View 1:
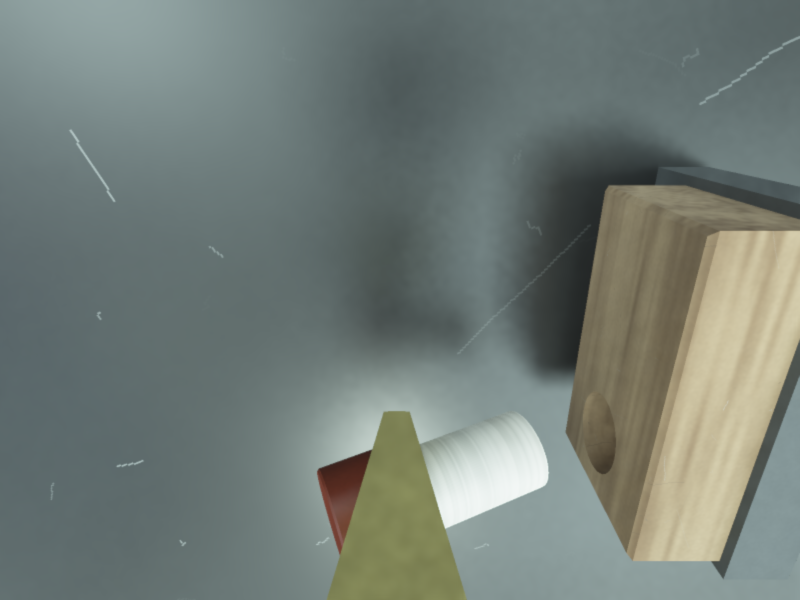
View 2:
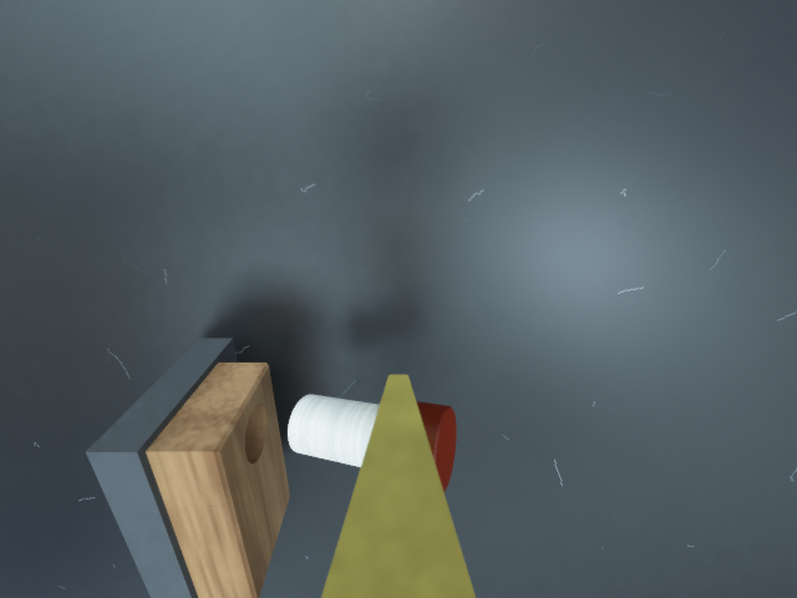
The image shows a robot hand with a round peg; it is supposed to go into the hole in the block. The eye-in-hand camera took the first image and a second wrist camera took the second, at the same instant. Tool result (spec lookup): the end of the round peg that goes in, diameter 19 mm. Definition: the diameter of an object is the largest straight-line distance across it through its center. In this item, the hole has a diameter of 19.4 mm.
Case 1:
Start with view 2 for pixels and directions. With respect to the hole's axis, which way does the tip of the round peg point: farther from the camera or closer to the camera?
farther
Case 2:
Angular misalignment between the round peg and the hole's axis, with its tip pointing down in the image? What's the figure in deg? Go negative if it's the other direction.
-9
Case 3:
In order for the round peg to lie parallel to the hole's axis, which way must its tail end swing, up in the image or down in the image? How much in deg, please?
9° up
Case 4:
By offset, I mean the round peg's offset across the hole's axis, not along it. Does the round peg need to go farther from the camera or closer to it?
Farther from the camera, by 3.4 mm.
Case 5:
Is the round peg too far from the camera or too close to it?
Too close to the camera, by 3.4 mm.
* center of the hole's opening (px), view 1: (597, 432)
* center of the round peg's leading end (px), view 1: (523, 448)
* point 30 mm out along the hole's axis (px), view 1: (474, 432)
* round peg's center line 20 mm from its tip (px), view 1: (451, 477)
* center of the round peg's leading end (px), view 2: (306, 422)
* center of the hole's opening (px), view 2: (256, 433)
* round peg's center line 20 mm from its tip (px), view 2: (358, 432)
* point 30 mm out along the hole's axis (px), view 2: (344, 433)
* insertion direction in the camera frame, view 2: [-1.00, 0.00, 0.00]
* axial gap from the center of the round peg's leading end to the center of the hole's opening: 17.5 mm
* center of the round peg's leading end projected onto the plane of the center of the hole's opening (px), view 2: (254, 422)
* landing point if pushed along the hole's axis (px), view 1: (595, 448)
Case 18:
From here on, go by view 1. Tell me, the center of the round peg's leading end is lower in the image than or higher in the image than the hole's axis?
lower
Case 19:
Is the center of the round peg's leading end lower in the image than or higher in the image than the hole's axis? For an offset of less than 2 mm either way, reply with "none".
lower
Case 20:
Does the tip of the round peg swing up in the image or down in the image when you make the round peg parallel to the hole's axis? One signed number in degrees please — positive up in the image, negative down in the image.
-19
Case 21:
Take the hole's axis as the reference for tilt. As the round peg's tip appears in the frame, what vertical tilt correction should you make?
Tip tilted down
